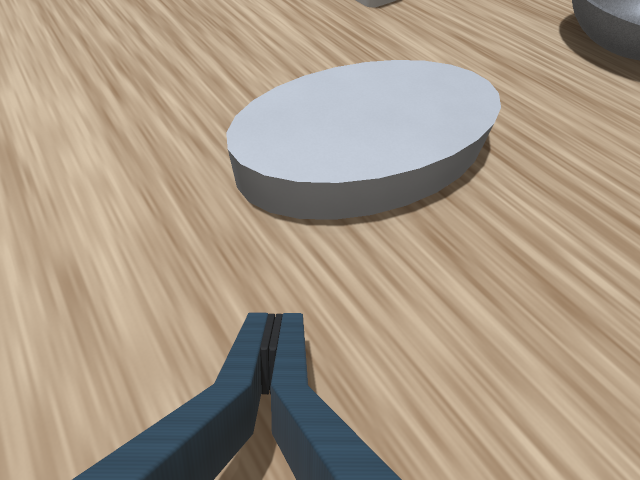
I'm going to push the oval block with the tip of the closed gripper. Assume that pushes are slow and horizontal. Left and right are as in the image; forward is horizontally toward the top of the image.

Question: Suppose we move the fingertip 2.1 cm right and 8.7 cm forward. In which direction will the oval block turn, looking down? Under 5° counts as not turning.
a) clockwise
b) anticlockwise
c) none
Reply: a
